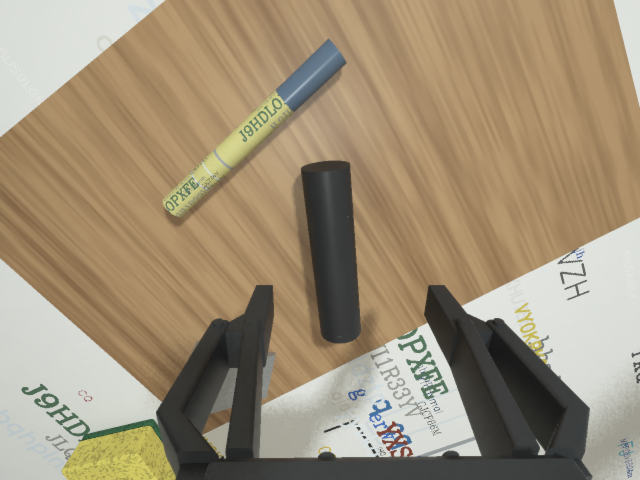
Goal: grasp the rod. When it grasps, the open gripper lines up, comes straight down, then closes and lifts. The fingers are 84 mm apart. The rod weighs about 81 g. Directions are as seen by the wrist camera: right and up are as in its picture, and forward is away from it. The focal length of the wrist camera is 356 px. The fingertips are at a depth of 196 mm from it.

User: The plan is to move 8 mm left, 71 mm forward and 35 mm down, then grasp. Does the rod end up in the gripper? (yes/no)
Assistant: yes

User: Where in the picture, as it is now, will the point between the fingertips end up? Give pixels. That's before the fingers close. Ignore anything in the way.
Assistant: (331, 331)

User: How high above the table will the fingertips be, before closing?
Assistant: 16 mm

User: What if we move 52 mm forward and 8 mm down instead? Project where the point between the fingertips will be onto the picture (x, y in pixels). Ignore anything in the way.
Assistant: (343, 300)

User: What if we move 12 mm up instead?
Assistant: (350, 278)

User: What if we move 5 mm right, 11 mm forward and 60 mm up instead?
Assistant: (356, 194)

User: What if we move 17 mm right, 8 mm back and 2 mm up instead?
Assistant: (383, 298)

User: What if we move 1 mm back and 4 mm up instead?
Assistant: (350, 294)

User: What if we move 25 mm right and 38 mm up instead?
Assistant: (395, 231)

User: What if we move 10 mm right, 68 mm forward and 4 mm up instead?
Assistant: (356, 279)
